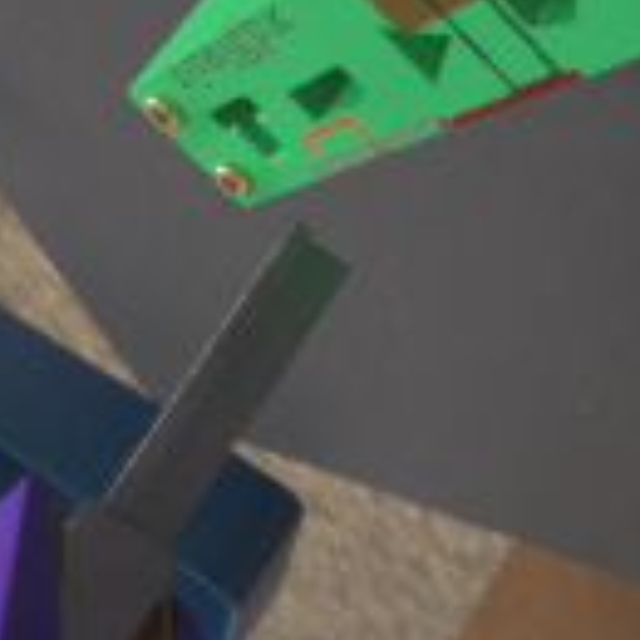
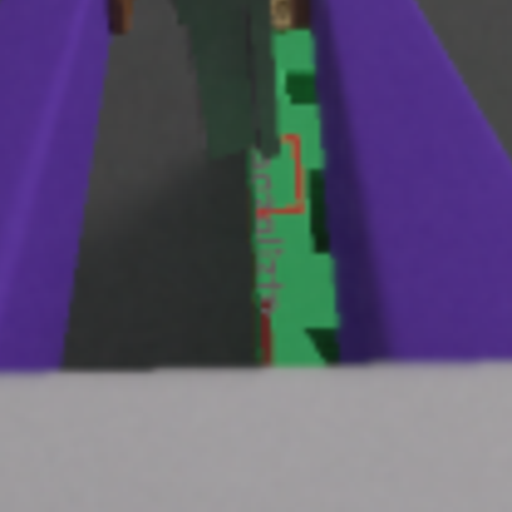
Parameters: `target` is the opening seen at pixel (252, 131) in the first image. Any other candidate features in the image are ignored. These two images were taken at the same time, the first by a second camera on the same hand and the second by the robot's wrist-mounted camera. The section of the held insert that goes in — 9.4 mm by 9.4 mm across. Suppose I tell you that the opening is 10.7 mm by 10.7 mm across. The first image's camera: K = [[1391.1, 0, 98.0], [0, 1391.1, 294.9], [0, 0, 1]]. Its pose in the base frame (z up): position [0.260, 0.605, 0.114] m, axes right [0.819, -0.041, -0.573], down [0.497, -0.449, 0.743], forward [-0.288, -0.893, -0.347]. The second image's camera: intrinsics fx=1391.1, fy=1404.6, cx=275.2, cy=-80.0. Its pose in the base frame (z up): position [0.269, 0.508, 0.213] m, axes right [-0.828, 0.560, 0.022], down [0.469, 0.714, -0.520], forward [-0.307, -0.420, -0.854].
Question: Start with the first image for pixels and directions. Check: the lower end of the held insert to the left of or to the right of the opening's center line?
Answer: Right
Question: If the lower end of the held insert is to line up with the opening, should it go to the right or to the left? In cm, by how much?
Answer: Left, 1.68 cm
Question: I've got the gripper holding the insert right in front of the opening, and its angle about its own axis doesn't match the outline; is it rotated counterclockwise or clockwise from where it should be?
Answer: It's rotated 17.1° counterclockwise from where it should be.
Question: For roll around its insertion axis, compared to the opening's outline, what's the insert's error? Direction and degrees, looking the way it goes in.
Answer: Counterclockwise 17.1°
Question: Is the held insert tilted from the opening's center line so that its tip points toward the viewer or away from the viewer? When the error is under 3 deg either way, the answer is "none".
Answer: Toward
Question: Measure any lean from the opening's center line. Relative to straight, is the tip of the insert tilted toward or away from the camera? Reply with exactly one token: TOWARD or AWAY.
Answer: TOWARD
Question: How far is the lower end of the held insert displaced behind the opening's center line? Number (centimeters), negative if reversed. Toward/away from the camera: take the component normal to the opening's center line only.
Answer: -0.91
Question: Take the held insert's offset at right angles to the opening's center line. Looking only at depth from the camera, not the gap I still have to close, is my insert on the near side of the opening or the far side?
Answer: It's on the near side.
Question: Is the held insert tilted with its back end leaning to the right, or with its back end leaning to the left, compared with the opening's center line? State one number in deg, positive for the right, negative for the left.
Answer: 1.6
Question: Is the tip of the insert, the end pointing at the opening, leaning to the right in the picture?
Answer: No
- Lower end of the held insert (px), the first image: [318, 251]
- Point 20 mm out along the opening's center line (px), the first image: [173, 234]
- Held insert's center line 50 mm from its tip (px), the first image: [103, 571]
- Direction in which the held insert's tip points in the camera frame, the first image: [0.56, -0.78, 0.28]
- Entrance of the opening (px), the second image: [321, 85]
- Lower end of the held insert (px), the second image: [237, 137]
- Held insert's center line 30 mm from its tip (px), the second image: [224, 27]
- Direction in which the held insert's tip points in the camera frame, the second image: [0.03, 0.57, 0.82]
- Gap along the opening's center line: 1.38 cm
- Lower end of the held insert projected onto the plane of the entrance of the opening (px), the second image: [237, 174]
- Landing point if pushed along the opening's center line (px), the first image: [372, 175]
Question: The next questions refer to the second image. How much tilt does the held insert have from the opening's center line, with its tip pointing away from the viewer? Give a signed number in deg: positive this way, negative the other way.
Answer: -3.4
